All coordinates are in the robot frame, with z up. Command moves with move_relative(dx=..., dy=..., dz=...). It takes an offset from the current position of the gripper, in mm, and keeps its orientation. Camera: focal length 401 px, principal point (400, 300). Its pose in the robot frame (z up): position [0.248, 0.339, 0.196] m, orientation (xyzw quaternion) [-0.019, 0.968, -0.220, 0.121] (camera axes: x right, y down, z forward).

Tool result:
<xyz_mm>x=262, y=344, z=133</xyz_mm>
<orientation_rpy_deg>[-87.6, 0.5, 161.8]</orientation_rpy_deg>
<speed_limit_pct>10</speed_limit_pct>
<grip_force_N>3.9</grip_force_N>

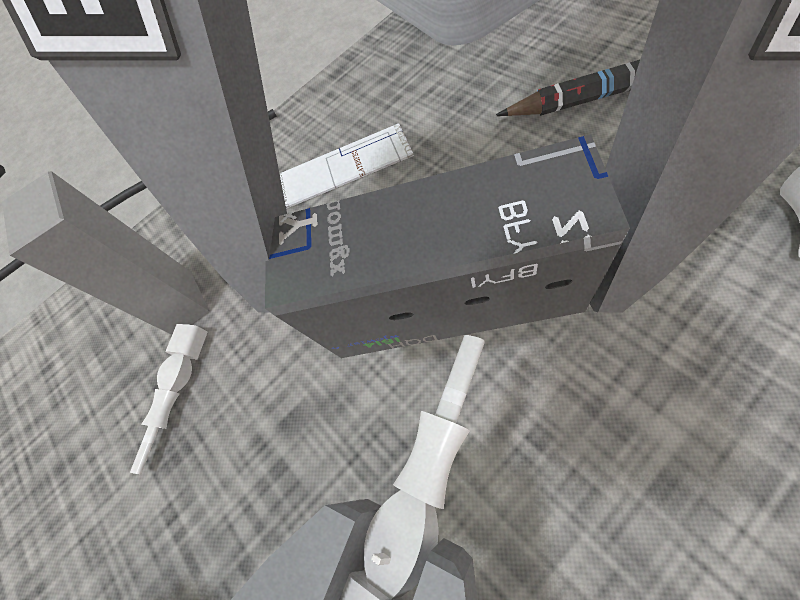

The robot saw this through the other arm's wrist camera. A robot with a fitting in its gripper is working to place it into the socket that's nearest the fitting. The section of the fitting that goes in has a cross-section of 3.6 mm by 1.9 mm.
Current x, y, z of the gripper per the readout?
x=262, y=344, z=133
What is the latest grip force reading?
3.9 N
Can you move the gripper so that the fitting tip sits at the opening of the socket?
move_relative(dx=0, dy=-7, dz=0)
